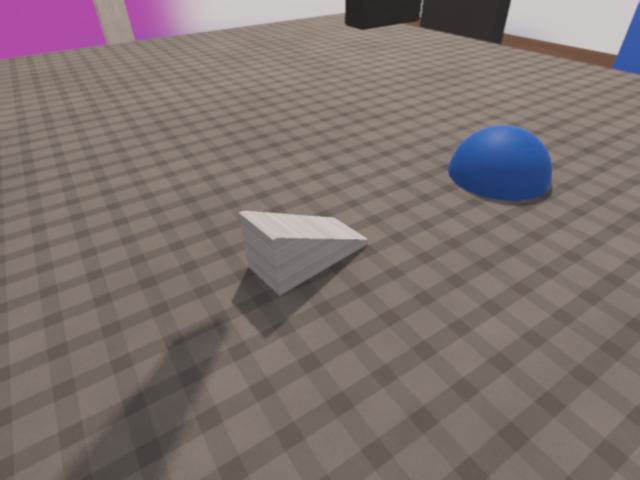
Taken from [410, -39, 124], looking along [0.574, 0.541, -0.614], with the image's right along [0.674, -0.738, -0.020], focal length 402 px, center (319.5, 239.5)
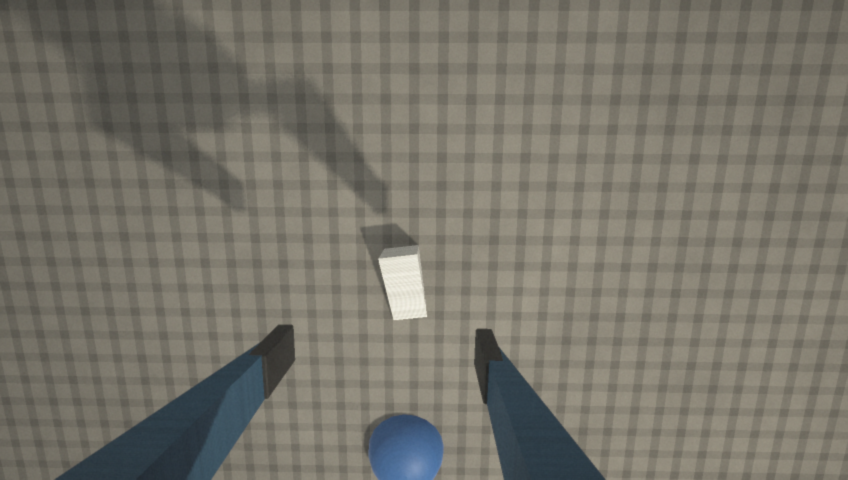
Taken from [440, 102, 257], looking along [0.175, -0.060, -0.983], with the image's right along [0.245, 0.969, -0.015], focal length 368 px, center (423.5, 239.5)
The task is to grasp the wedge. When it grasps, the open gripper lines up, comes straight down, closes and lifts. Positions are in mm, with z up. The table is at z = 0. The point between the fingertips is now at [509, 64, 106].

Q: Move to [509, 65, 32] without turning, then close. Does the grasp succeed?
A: No

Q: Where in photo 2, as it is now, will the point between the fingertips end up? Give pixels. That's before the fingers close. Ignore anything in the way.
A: [398, 290]
